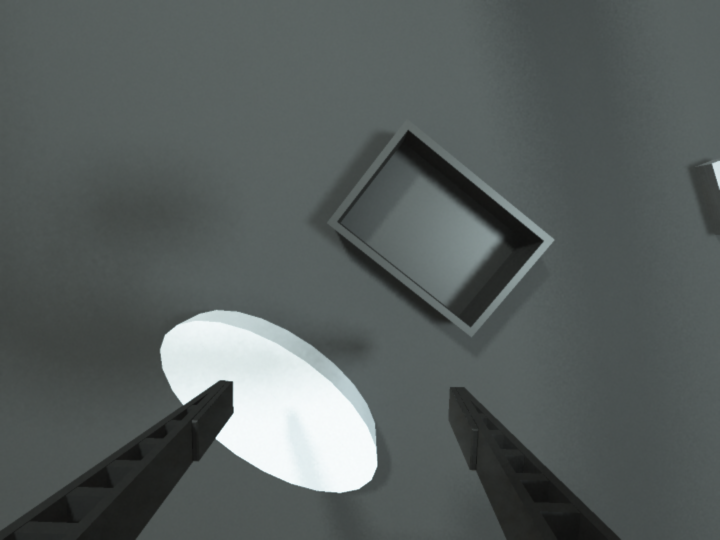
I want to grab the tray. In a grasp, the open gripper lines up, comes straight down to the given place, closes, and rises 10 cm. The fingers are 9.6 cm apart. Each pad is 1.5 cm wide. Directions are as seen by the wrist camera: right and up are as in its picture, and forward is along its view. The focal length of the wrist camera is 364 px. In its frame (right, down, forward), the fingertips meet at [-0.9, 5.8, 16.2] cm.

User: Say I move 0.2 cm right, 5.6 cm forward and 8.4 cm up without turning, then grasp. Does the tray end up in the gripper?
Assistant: Yes

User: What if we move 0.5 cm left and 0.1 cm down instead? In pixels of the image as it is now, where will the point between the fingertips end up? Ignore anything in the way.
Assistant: [329, 402]

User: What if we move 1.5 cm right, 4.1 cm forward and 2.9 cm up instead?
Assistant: [371, 321]

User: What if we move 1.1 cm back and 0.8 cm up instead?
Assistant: [339, 389]

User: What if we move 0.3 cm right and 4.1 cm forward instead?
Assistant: [349, 373]
